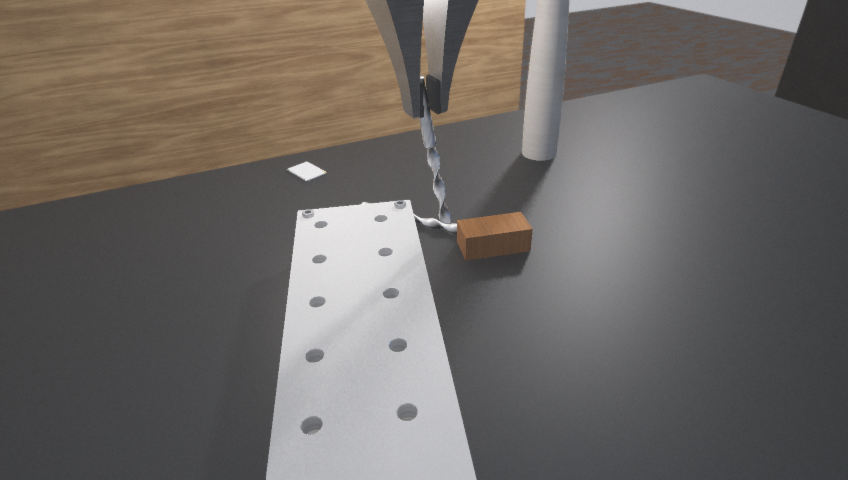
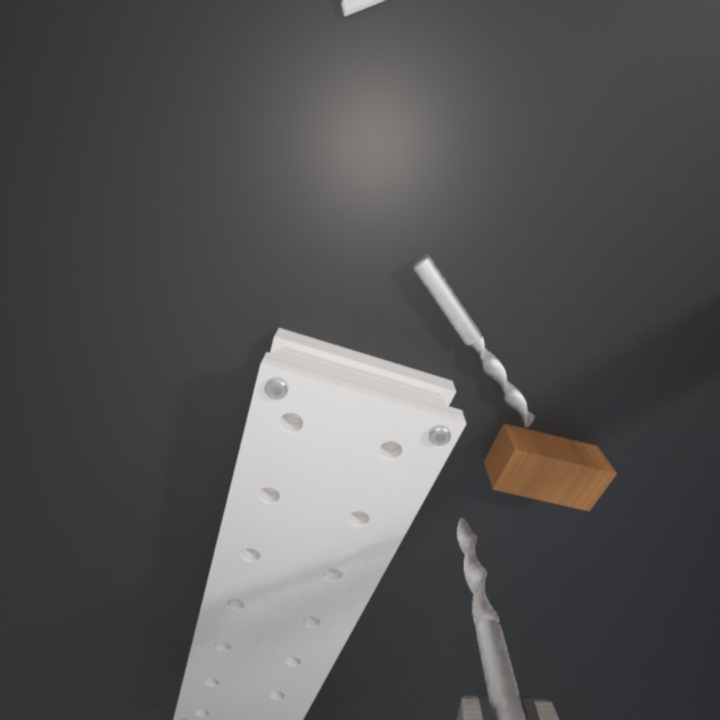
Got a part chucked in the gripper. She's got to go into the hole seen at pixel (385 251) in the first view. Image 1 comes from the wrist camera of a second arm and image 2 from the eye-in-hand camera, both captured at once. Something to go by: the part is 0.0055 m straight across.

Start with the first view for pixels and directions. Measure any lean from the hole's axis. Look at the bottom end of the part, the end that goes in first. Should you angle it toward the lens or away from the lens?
away
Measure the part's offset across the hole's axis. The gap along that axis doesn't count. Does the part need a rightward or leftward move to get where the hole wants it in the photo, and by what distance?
Leftward, 27.9 mm
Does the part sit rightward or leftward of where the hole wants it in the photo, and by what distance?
Rightward, 27.9 mm
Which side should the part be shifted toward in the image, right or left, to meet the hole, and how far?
Left, 27.9 mm
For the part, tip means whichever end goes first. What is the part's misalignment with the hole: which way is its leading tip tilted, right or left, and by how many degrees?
Right, 9 degrees
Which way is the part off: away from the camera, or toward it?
away
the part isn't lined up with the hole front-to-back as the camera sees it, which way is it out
back, away from the camera
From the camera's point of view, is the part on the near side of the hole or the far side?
The far side.
